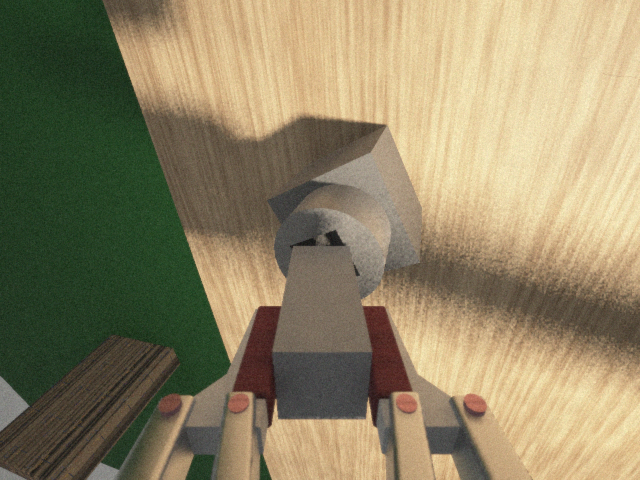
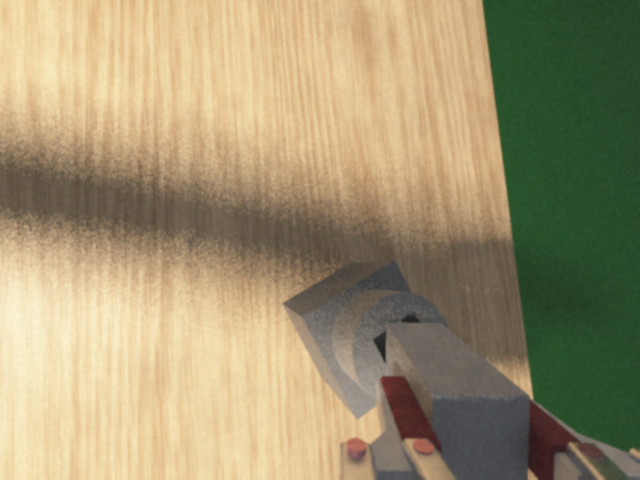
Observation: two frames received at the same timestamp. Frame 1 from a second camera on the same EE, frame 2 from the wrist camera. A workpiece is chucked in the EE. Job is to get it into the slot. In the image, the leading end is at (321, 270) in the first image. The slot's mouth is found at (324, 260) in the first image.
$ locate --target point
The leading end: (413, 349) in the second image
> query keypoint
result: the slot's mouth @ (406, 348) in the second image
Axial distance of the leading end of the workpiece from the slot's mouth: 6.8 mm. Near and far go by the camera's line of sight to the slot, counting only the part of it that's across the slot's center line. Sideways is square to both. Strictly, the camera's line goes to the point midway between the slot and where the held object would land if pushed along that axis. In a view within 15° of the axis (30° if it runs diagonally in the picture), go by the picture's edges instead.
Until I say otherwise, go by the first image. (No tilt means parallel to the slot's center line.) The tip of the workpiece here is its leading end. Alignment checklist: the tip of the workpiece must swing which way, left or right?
right
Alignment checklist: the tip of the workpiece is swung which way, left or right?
left
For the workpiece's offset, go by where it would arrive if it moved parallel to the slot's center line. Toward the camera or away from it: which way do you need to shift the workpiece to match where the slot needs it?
Toward
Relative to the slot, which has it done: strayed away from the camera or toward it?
away
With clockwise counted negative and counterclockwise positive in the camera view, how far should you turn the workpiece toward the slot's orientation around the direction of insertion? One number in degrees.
+28°
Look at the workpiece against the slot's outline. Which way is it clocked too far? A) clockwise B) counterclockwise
A
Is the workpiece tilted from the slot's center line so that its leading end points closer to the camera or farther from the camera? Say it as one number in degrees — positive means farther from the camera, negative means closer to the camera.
14
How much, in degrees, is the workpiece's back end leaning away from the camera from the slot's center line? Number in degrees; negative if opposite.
-14
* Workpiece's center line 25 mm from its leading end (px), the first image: (321, 302)
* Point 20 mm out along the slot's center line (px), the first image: (311, 286)
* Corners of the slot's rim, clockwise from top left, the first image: (289, 245), (335, 229), (360, 275), (314, 287)
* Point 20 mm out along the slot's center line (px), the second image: (431, 359)
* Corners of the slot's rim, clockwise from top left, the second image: (372, 339), (414, 310), (437, 356), (397, 387)
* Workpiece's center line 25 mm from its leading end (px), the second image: (431, 374)
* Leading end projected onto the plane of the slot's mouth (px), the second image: (405, 346)
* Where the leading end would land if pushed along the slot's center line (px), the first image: (325, 262)
